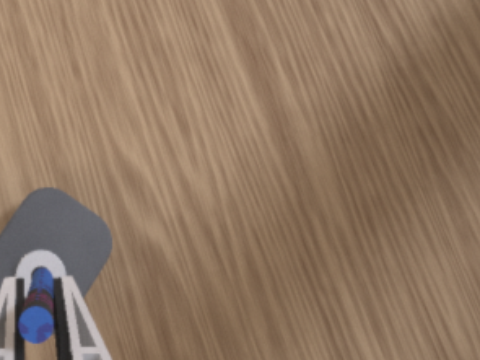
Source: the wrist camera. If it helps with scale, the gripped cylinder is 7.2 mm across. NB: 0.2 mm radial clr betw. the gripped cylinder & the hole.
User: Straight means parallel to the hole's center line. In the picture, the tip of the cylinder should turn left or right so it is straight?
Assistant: left
